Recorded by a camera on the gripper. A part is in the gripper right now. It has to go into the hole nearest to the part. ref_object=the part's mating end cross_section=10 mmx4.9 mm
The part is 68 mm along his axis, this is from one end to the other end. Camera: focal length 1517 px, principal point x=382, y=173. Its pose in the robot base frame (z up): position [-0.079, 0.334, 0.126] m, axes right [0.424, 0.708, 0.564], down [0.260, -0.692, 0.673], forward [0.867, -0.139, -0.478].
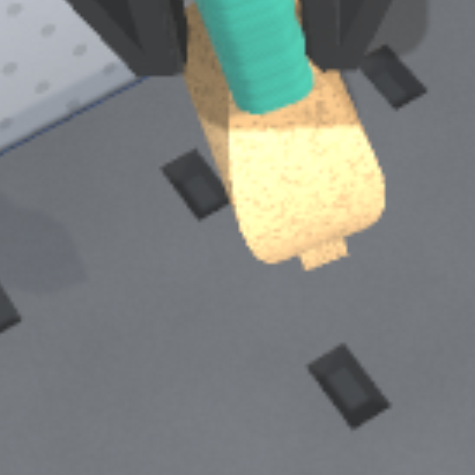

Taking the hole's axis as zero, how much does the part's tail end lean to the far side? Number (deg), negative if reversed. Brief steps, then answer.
Leading end at x=313, y=233
30 mm back along its center line: x=271, y=97
If it were straight, that would be at x=294, y=63
The difference has a component of 29.1 px to the near side
At about 8.42 px/mm, that's 29.1 / 8.42 = 3.5 mm
Its tail end leans asin(3.5 / 30) = 7° that way, so its leading end points to the far side
So: -7
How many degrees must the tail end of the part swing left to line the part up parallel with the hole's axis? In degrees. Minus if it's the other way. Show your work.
Leading end at x=313, y=233
30 mm back along its center line: x=271, y=97
If it were straight, that would be at x=294, y=63
The difference has a component of 26.2 px left
At about 10.72 px/mm, that's 26.2 / 10.72 = 2.4 mm
Its tail end leans asin(2.4 / 30) = 5° that way, so its leading end points right
So: -5
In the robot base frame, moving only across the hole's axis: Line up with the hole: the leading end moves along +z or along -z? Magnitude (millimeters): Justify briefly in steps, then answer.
Move right ≈ 2.1 mm, along [0.43, 0.77, 0.47]
Move to the far side ≈ -4.8 mm, along [0.23, 0.41, -0.88]
z: 2.1 × 0.47 + -4.8 × -0.88 = 5.2 mm
So: 5.2 mm +z
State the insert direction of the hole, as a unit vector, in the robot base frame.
[0.87, -0.49, 0.00]
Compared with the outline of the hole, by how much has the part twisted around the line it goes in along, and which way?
Clockwise, 14°.
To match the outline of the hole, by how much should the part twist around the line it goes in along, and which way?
Anticlockwise, 14°.
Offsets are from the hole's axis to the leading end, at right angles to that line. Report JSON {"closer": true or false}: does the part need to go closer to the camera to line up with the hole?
{"closer": true}
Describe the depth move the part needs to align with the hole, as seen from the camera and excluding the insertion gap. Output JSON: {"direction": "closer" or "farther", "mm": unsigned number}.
{"direction": "closer", "mm": 4.8}
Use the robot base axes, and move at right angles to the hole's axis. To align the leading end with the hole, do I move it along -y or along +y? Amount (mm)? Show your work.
Move right ≈ 2.1 mm, along [0.43, 0.77, 0.47]
Move to the far side ≈ -4.8 mm, along [0.23, 0.41, -0.88]
y: 2.1 × 0.77 + -4.8 × 0.41 = -0.4 mm
So: 0.4 mm -y
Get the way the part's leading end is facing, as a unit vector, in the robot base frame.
[0.93, -0.37, -0.06]
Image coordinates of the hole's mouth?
x=347, y=385
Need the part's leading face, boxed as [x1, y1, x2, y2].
[286, 199, 341, 268]
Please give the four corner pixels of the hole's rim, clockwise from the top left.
x=306, y=365, x=342, y=342, x=390, y=405, x=353, y=429
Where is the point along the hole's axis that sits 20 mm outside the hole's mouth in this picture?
x=340, y=305
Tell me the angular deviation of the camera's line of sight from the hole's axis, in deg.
27
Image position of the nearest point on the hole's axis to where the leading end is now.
x=336, y=268
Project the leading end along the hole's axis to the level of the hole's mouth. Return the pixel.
x=327, y=352
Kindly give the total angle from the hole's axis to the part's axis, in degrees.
8
